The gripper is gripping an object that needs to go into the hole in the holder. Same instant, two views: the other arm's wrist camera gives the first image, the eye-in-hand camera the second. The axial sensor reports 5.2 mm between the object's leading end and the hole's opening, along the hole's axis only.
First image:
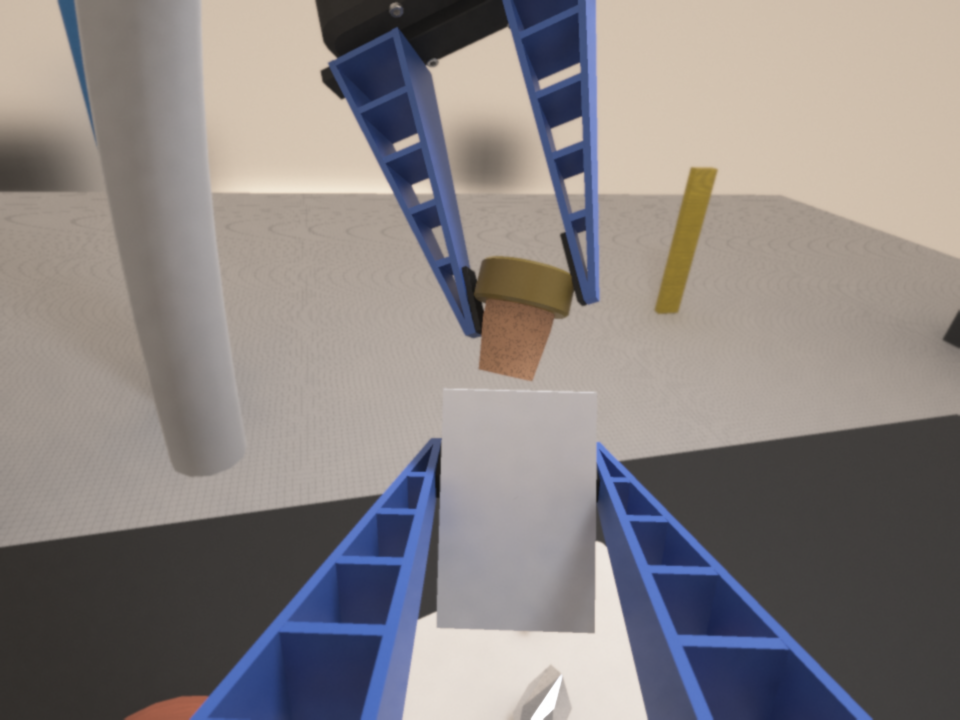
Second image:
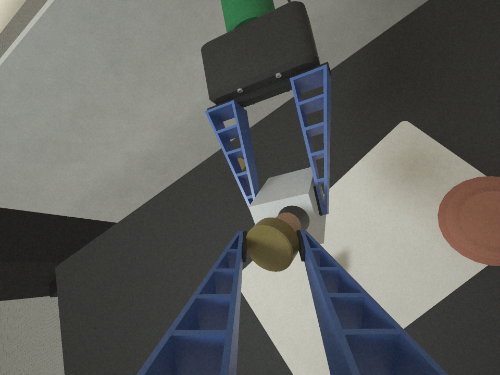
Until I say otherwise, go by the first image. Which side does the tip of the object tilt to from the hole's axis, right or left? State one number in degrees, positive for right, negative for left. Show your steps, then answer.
Tip at [505, 375]
30 mm back along its center line: [525, 285]
If it were straight, that would be at [507, 284]
The difference has a component of 18.1 px right
At about 3.05 px/mm, that's 18.1 / 3.05 = 5.9 mm
Its rear end leans asin(5.9 / 30) = 11° that way, so its tip points left
Final answer: -11
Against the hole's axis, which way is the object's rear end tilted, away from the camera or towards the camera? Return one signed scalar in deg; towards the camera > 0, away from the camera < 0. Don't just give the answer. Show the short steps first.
Tip at [505, 375]
30 mm back along its center line: [525, 285]
If it were straight, that would be at [507, 284]
The difference has a component of 1.1 px towards the camera
At about 0.65 px/mm, that's 1.1 / 0.65 = 1.7 mm
Its rear end leans asin(1.7 / 30) = 3° that way, so its tip points away from the camera
Final answer: 3
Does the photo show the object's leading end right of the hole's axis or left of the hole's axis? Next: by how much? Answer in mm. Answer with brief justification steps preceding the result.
Tip at [505, 375], hole at [496, 390]
Gap along the axis ≈ 5.2 mm
Pushed straight in, it lands at [505, 391]
Its miss has a component of 8.1 px right
Scale that way ≈ 3.07 px/mm
Offset = 8.1 / 3.07 = 2.6 mm
Final answer: Right, 2.6 mm
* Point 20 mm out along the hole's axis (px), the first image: [498, 330]
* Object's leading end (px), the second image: [288, 224]
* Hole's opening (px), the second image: [293, 220]
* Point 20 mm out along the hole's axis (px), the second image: [289, 233]
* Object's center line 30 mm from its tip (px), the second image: [271, 245]
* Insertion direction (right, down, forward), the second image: [0.27, -0.34, 0.90]
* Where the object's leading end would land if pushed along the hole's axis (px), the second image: [289, 220]
